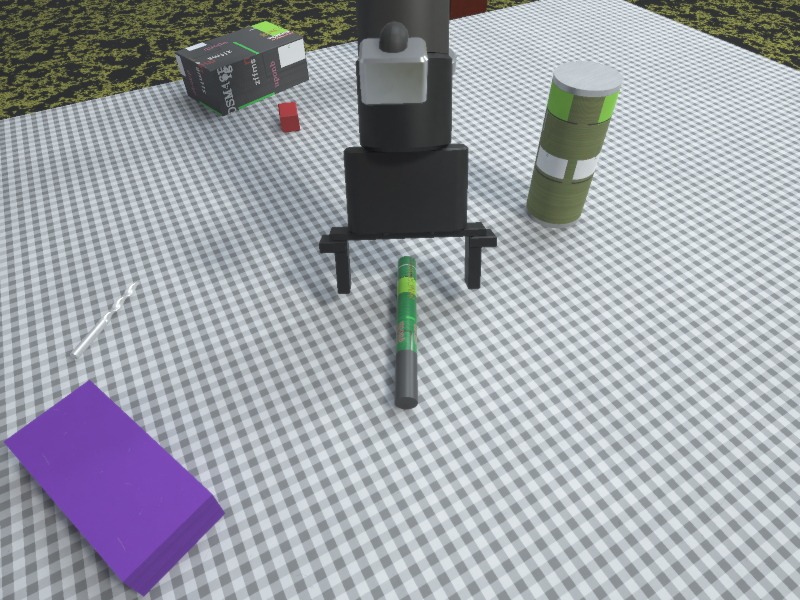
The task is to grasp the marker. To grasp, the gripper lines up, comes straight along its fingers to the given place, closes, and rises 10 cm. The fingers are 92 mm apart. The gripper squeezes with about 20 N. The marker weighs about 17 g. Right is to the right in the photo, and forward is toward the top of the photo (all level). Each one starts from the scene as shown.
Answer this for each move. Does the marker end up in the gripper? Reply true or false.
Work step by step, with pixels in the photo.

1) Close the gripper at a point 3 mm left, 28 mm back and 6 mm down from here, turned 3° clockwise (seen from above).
Open fingertips: (346, 318) and (465, 319)
Their height above the table: 12 mm
Way in: clear.
The fingers overlap it by 8 mm from their tips.
Width at the pads: 14 mm
Once gripped, the pads press on it about 15° from head-on.
Weight: about 17 g
Center of mass: (406, 325)
The pads can hold that.
Answer: true

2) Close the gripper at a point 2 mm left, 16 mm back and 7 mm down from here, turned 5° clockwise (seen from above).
Open fingertips: (348, 307) and (465, 310)
Their height above the table: 12 mm
Way in: clear.
The fingers overlap it by 9 mm from their tips.
Width at the pads: 15 mm
Once gripped, the pads press on it about 5° from head-on.
Weight: about 17 g
Center of mass: (406, 325)
The pads can hold that.
Answer: true
